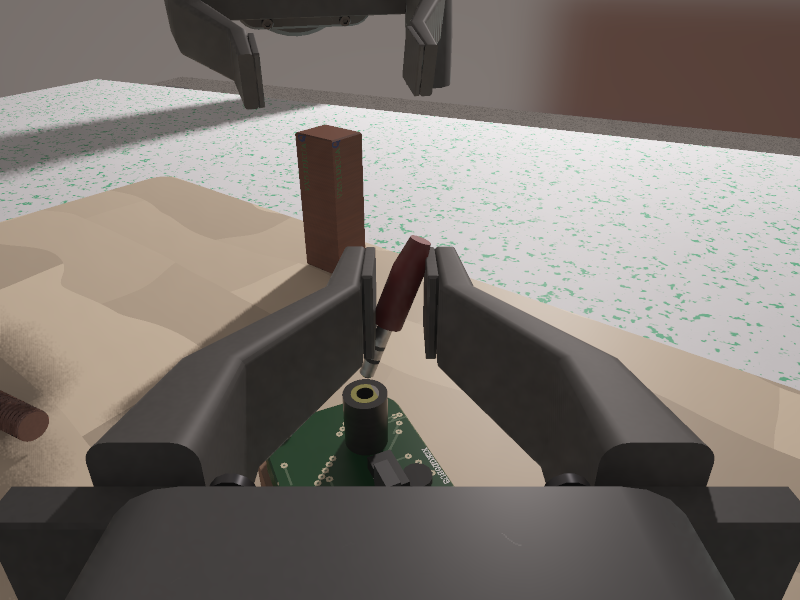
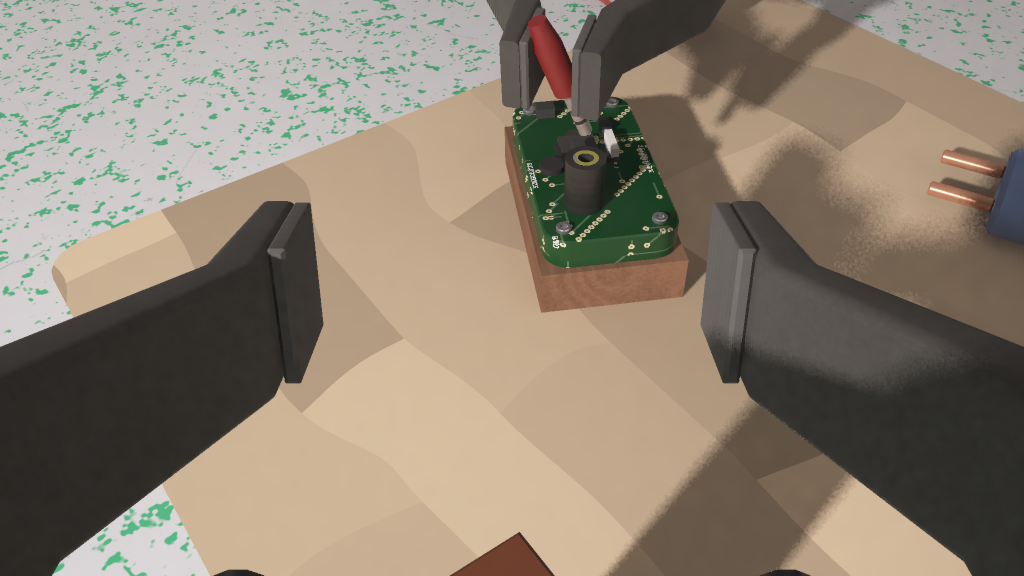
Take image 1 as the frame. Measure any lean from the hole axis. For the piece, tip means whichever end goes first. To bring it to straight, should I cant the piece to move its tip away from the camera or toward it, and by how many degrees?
Tip away from the camera, 7°
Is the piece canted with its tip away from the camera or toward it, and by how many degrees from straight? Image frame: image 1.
Tip toward the camera, 7°
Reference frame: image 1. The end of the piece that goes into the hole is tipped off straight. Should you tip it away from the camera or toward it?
away
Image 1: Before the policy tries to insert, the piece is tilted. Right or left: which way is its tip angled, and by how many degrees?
Left, 21 degrees
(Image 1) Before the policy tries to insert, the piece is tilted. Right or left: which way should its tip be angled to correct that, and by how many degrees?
Right, 21 degrees
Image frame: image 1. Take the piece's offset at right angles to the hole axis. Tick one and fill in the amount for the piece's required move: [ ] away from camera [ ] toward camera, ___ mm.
Away from camera, 1.5 mm
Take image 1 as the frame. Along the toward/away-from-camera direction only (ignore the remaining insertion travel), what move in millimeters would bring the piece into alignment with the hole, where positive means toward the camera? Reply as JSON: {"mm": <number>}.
{"mm": -1.5}
